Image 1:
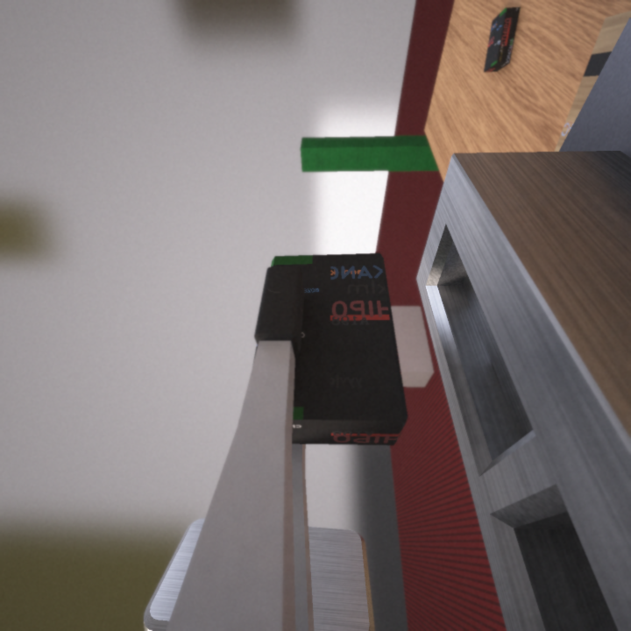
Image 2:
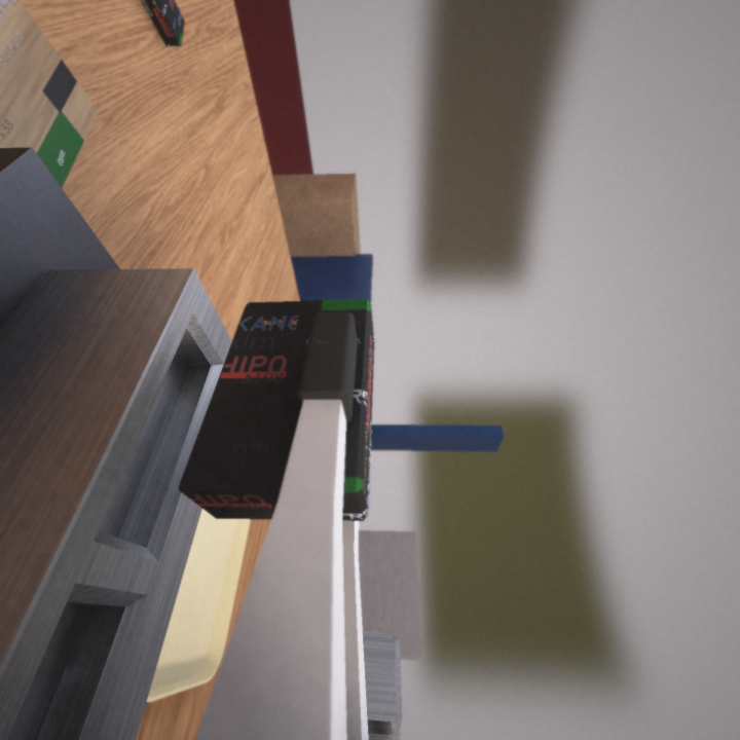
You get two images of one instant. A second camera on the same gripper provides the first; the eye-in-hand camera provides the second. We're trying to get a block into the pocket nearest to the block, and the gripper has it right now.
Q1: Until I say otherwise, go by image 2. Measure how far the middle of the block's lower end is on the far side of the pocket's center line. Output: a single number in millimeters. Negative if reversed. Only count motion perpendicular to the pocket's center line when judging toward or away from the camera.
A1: -4

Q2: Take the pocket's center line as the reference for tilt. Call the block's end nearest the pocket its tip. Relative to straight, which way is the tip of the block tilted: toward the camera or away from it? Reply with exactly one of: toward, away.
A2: away

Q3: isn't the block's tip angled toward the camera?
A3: no

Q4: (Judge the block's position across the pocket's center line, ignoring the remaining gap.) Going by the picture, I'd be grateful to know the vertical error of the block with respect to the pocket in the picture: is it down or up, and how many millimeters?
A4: Up, 6 mm

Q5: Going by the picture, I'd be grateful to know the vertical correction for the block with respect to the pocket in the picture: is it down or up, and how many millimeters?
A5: Down, 6 mm

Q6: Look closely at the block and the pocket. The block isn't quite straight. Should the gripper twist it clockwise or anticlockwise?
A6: anticlockwise

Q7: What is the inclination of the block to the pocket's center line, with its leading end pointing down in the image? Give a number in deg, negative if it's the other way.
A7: 0.8
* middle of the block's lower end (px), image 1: [390, 338]
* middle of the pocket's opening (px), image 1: [460, 332]
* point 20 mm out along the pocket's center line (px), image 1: [355, 331]
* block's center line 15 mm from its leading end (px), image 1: [320, 339]
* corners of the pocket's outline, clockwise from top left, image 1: [445, 236], [521, 425], [479, 460], [428, 285]
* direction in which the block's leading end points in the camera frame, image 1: [1.00, -0.02, -0.07]
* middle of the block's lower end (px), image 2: [229, 399]
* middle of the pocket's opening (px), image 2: [177, 427]
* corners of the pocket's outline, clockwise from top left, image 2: [194, 326], [218, 365], [157, 548], [108, 529]
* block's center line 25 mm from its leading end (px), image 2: [358, 397]
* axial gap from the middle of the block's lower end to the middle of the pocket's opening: 12 mm
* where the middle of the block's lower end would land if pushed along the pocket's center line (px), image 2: [168, 398]
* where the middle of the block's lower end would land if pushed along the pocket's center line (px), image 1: [447, 339]

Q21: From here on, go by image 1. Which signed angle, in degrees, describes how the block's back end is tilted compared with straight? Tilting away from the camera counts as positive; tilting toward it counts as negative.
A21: +1.5°

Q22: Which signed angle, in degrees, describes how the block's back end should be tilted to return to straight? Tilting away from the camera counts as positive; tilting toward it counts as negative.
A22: -1.5°

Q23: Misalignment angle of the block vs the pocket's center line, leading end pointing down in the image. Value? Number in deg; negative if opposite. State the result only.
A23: -1.5
